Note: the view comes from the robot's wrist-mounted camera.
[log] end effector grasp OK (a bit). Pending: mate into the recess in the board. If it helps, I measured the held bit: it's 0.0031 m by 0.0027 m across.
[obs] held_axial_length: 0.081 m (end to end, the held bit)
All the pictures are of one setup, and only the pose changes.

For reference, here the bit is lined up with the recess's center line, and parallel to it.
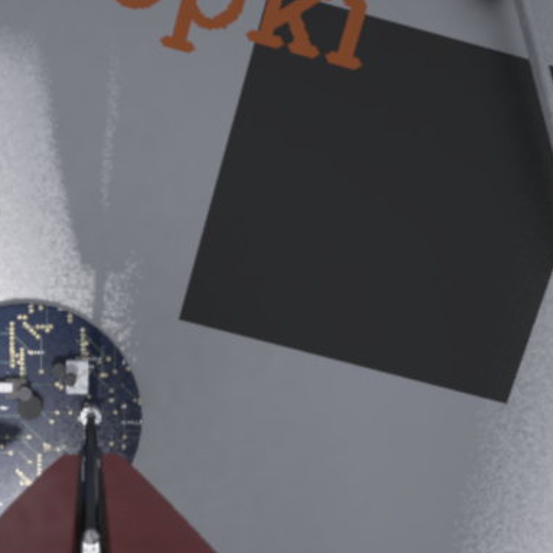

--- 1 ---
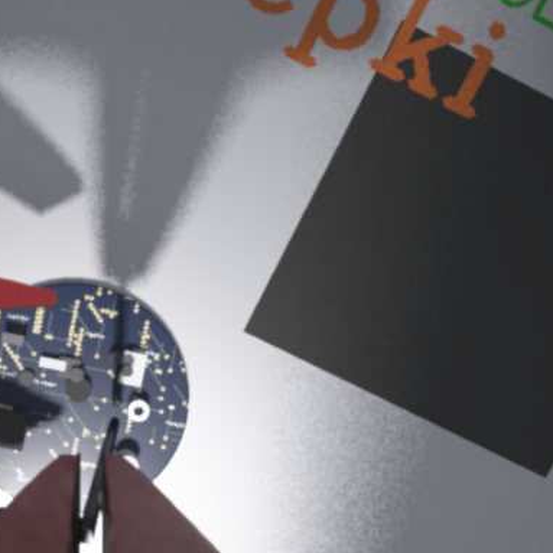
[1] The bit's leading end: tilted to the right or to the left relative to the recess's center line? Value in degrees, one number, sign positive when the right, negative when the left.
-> 6
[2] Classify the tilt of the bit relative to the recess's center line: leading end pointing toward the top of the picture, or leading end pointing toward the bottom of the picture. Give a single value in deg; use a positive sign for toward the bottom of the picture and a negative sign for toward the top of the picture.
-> 0
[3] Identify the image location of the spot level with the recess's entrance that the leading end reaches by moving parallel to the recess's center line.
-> [114, 419]

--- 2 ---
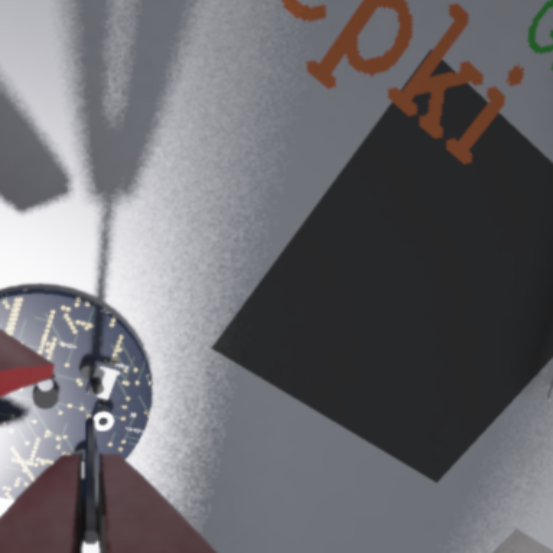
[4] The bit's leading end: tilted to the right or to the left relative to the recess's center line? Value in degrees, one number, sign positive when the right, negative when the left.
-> 3
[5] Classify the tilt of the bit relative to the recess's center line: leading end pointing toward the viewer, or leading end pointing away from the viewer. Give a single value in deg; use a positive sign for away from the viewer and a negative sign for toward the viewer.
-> 17
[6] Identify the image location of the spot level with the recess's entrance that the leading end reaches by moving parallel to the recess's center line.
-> [88, 413]

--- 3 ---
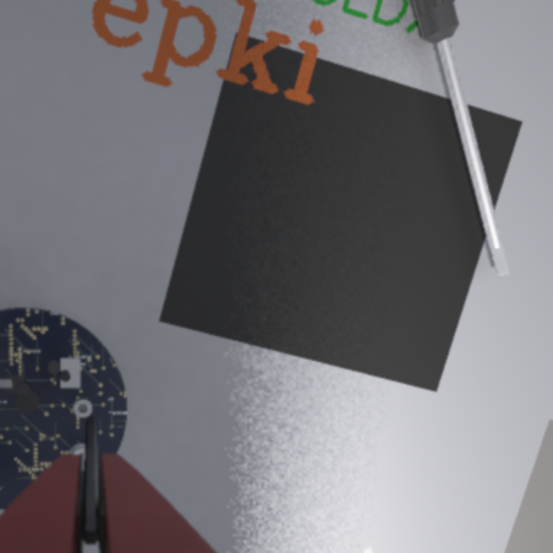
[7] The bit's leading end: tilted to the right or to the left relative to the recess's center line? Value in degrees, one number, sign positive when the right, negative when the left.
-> 4
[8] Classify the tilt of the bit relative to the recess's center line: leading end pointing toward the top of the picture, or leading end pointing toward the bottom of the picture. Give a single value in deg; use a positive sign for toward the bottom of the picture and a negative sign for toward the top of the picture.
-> 0
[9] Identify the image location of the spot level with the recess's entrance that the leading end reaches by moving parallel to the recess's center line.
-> [84, 402]

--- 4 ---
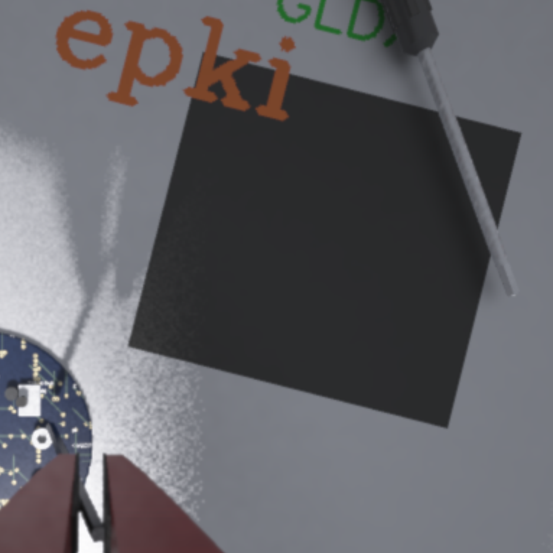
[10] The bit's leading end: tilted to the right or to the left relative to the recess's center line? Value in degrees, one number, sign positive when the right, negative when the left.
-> -9
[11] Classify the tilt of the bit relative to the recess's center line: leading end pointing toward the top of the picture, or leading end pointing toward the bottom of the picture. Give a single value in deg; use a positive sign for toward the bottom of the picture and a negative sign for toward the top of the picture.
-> -6
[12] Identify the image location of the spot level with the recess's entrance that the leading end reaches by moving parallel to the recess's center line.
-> [53, 422]

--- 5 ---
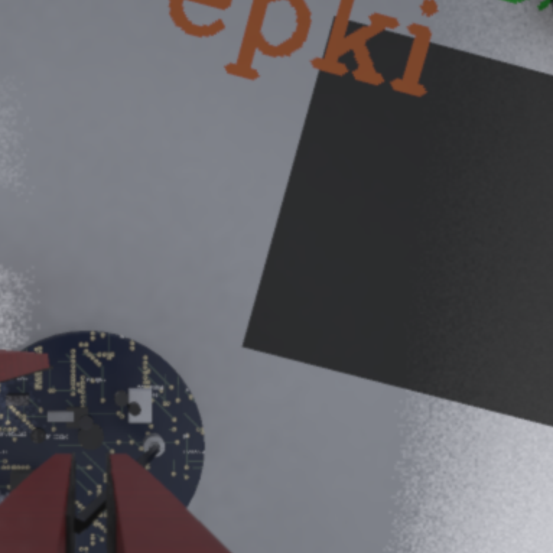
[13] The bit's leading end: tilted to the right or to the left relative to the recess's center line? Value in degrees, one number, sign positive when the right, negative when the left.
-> 15
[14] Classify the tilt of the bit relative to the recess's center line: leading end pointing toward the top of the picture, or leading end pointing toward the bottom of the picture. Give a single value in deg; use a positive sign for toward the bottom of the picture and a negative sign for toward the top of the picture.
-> 5
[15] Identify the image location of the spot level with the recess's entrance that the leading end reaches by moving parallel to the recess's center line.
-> [154, 447]

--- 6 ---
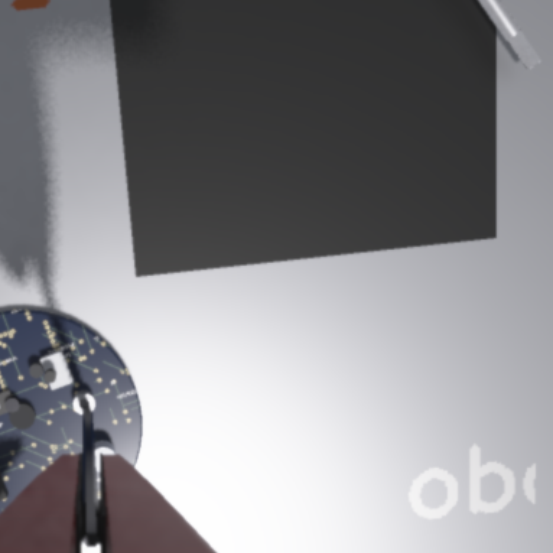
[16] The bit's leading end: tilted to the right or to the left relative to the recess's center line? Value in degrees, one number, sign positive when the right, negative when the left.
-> 0
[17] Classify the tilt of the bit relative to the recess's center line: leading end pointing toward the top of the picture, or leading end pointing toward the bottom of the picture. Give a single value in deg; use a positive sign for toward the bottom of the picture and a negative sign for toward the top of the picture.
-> 0
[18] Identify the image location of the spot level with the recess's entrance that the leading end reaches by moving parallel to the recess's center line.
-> [87, 412]

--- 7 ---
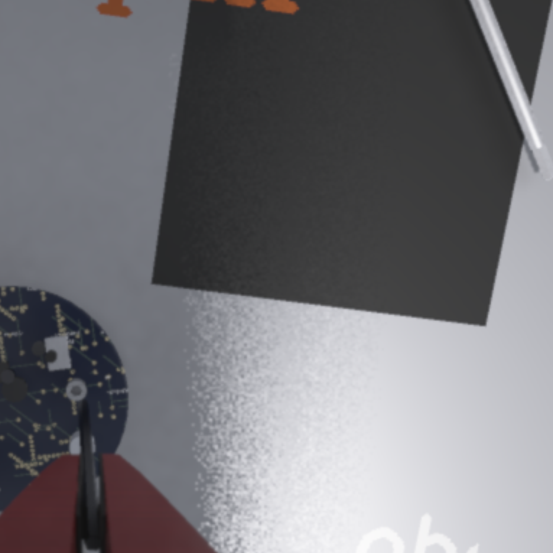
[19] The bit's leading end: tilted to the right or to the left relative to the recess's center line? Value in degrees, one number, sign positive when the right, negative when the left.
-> -1
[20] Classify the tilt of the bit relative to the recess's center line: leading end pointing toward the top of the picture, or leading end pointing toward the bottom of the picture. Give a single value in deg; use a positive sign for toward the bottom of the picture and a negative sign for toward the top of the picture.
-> -5
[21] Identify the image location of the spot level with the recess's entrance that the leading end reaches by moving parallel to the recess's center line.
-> [83, 399]
